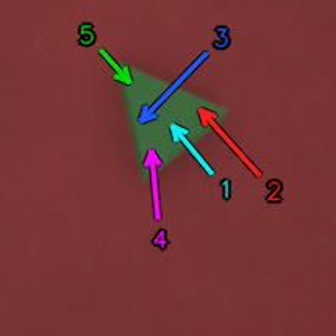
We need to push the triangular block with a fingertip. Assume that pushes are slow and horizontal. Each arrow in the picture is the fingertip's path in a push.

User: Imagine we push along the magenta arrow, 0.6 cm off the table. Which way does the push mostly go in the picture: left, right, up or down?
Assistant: up

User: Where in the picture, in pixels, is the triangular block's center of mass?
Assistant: (161, 117)

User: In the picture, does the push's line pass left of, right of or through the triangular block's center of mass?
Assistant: Left of it

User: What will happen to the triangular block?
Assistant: It slides, and turns clockwise by about 20° (seen from above).
